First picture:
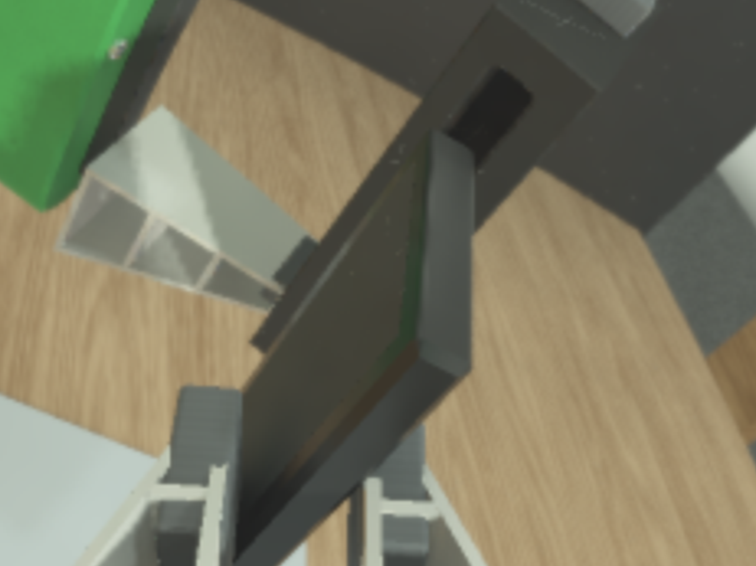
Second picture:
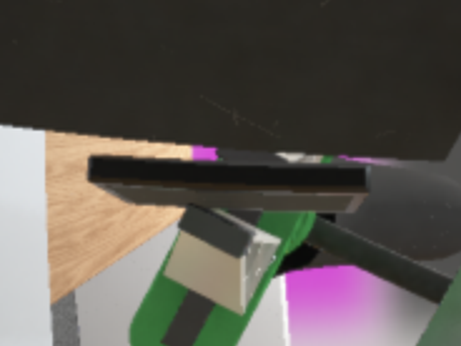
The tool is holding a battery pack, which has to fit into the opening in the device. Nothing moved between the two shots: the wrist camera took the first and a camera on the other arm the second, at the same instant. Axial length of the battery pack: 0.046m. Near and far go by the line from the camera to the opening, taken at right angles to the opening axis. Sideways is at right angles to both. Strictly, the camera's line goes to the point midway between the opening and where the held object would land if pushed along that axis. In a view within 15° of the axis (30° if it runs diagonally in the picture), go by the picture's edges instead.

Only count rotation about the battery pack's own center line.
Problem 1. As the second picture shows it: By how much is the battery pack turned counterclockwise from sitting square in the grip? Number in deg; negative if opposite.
25
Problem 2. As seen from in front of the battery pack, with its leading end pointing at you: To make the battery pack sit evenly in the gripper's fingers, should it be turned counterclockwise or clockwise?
clockwise
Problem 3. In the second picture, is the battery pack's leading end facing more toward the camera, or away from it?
toward
